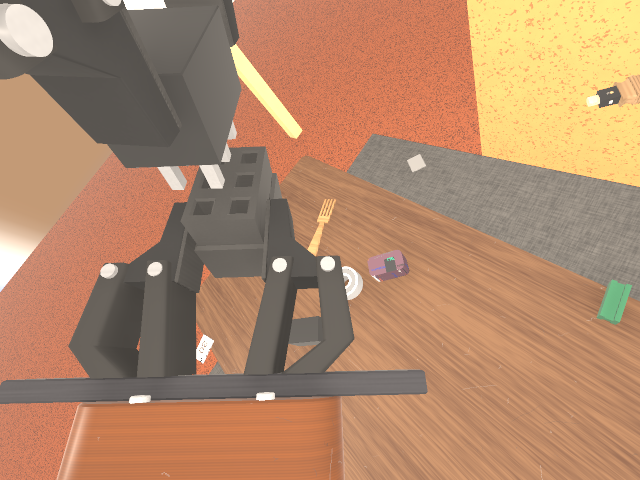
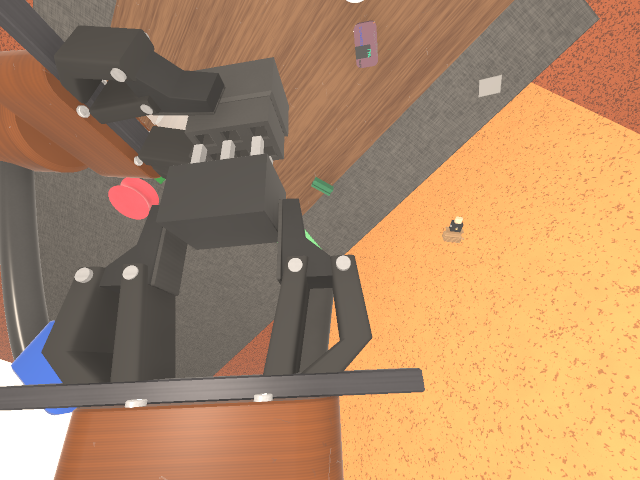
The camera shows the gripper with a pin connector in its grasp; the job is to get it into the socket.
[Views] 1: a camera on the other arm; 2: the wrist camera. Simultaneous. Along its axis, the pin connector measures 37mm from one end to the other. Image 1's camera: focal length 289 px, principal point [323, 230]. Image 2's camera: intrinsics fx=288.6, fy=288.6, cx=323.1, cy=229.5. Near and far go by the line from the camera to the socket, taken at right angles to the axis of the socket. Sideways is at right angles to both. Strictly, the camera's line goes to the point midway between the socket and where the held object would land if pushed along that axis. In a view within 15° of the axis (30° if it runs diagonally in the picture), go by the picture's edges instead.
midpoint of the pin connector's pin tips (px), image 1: [207, 159]
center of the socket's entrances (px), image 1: [227, 180]
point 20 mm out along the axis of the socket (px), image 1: [206, 131]
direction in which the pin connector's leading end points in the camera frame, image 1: [0.04, 0.58, 0.81]
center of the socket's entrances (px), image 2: [237, 146]
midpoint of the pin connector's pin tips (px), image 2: [235, 153]
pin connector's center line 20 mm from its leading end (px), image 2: [230, 194]
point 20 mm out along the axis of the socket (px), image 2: [232, 184]
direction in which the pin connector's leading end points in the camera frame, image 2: [-0.04, -0.90, 0.44]
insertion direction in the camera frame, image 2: [-0.04, -0.90, 0.44]
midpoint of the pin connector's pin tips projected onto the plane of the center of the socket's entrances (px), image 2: [237, 138]
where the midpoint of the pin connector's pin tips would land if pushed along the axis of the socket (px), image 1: [215, 176]
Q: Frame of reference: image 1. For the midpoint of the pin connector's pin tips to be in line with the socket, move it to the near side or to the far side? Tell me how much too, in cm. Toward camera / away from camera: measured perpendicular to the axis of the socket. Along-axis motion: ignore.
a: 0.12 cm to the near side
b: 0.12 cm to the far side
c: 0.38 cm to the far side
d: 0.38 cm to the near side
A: d
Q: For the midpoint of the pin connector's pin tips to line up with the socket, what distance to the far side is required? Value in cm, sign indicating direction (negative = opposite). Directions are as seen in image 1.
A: -0.38
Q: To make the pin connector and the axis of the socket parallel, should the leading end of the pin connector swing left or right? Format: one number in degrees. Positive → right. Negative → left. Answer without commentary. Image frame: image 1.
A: 0
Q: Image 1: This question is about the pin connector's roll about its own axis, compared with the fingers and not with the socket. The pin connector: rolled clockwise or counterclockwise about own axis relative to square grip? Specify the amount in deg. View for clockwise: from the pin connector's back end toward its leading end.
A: 7° counterclockwise
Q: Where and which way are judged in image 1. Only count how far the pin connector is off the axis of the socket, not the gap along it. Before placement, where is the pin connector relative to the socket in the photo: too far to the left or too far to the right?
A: It's too far to the left.
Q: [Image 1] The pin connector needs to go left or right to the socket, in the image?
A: Right
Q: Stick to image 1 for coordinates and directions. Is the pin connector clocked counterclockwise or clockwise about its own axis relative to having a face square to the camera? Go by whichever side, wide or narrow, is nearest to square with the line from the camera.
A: clockwise
